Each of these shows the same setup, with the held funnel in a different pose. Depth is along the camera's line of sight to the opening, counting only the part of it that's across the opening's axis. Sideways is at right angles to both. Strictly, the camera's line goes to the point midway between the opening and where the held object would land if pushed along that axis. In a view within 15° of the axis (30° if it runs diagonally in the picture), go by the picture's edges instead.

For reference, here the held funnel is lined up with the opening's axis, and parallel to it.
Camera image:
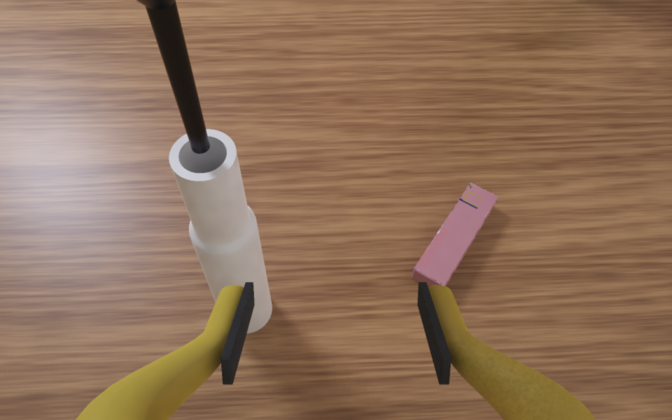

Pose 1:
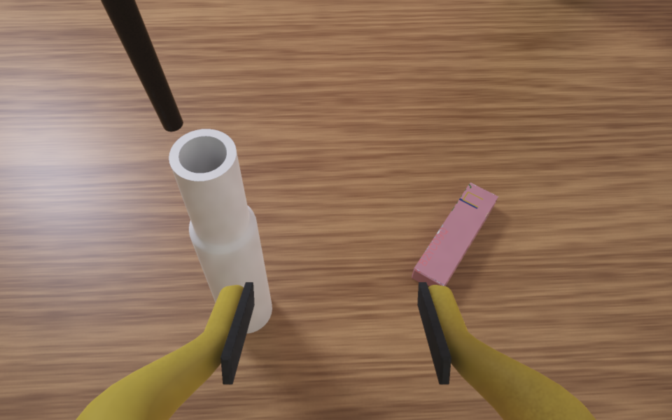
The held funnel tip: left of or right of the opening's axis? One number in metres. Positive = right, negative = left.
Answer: -0.0052

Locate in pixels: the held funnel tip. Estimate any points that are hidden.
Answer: (173,124)

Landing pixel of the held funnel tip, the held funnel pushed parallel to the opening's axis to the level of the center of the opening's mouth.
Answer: (187,168)

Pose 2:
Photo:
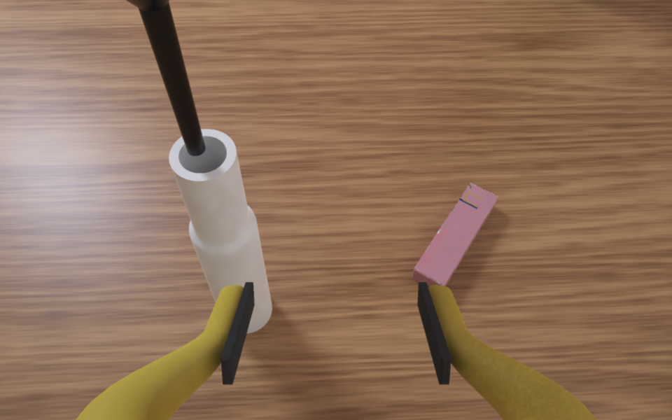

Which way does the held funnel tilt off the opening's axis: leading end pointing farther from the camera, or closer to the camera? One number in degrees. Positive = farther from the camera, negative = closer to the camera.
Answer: 0.1

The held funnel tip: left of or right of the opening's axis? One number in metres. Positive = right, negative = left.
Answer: -0.0014

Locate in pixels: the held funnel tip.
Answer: (196,148)

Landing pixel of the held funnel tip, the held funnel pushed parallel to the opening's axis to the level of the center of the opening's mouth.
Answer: (198,158)

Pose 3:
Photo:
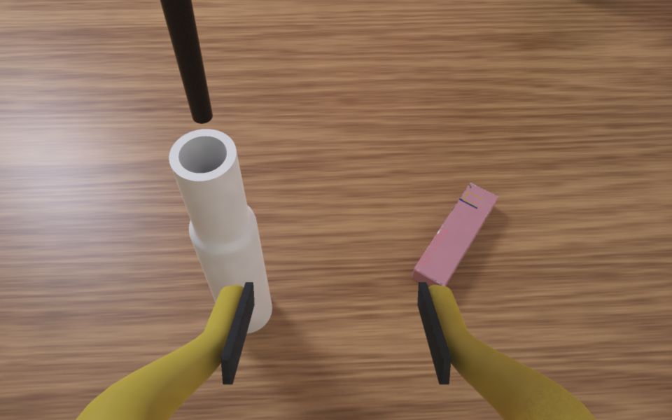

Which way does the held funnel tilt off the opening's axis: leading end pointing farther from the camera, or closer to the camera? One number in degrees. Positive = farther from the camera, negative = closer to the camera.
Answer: 1.5

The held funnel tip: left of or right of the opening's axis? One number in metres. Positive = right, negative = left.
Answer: 0.0026

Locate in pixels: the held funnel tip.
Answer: (202,115)

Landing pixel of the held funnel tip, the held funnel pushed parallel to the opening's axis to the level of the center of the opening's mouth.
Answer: (215,166)

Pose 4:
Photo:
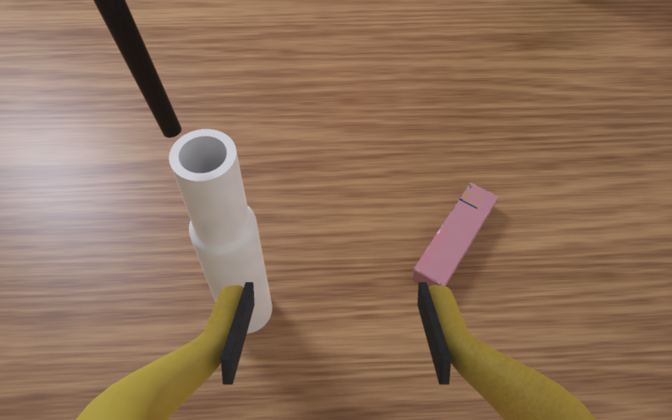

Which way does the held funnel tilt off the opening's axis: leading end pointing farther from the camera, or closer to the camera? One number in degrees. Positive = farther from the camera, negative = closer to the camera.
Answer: -8.5

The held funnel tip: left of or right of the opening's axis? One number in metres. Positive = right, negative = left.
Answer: -0.0061

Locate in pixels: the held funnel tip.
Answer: (172,131)

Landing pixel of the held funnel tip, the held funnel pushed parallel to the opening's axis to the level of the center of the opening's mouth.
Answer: (180,155)

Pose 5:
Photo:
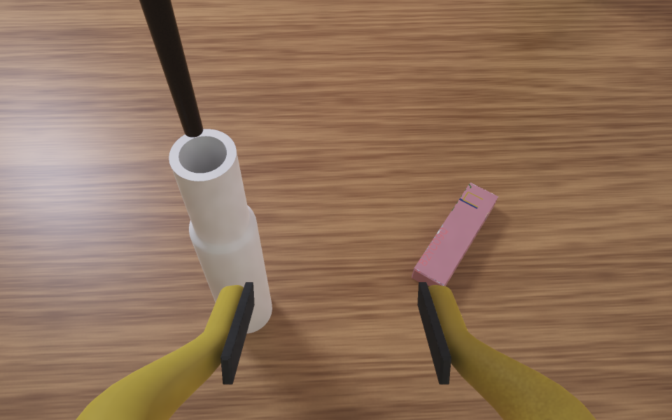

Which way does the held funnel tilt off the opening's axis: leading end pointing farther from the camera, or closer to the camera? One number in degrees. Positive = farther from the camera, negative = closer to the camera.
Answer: 0.3

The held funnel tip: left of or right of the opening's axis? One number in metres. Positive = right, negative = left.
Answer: -0.0006

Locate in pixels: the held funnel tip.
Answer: (193,130)

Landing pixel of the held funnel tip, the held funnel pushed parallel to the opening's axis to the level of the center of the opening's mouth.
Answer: (201,155)
